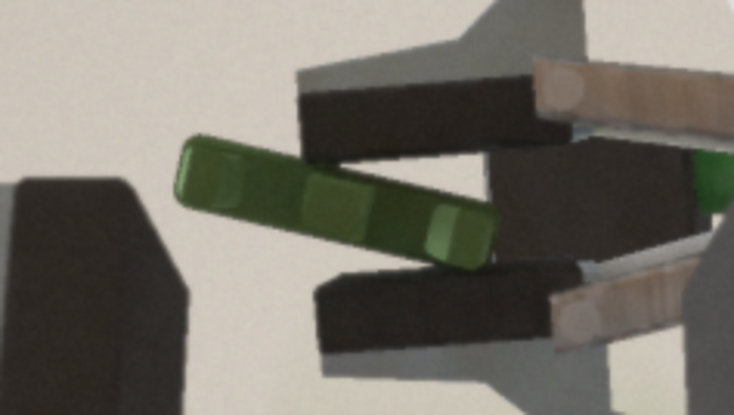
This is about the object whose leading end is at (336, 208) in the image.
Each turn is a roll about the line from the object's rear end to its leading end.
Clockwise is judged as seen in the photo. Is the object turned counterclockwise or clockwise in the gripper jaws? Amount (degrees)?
Clockwise, 18°
